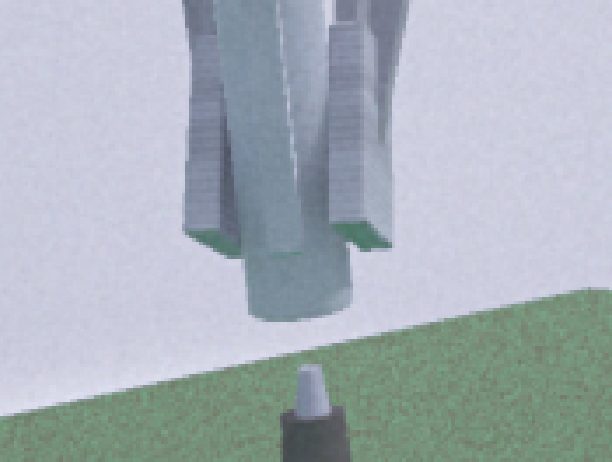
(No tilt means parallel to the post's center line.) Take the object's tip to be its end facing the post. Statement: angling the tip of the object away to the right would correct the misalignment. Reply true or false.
false
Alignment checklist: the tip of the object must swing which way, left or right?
left
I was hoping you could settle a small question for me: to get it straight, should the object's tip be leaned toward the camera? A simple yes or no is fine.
Yes
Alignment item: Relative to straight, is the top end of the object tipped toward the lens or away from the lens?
The top end is tipped 5.9° toward the lens.
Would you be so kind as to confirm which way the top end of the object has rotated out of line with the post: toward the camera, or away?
Toward
